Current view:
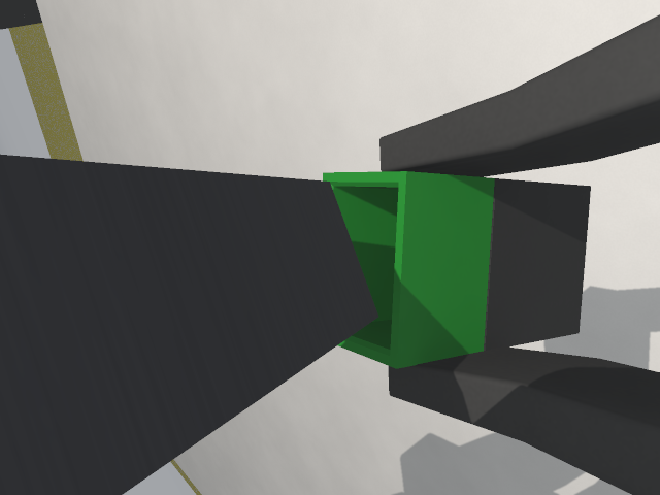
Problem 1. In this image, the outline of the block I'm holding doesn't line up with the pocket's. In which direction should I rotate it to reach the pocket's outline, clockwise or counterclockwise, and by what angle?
Clockwise, 23°.
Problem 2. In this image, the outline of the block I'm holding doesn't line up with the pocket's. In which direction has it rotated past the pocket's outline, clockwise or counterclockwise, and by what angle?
Counterclockwise, 23°.
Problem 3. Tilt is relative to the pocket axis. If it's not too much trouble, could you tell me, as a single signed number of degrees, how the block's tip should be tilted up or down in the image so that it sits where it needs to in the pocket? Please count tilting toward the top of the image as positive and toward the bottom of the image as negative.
-5°
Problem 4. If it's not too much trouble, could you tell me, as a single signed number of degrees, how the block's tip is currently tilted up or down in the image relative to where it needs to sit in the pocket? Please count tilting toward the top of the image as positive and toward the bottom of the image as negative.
+5°
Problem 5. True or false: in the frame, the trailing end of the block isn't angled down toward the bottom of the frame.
False
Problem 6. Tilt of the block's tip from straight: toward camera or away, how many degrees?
Away, 33°
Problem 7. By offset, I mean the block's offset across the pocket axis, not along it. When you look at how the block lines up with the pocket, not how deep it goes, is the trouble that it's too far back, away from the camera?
No
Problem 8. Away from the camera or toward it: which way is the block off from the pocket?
toward
